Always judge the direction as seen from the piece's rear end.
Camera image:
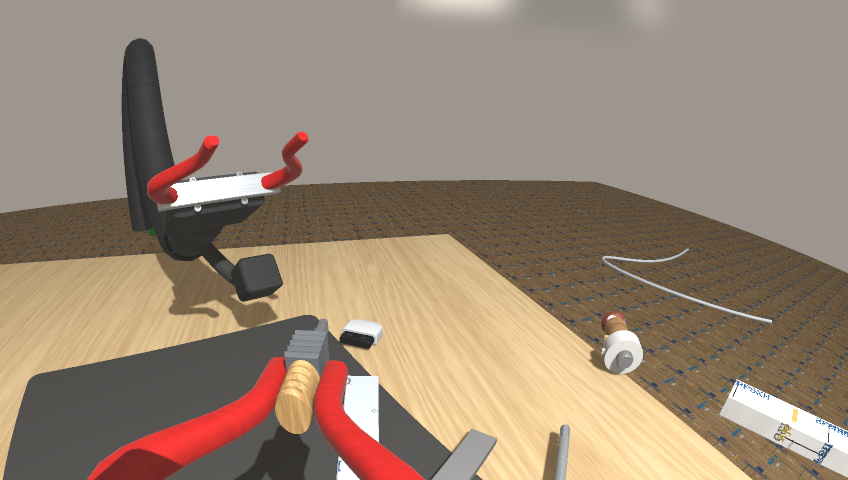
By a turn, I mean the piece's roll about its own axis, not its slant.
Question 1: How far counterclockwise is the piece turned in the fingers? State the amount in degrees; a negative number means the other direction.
0.0

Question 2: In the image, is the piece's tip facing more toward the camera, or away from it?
away
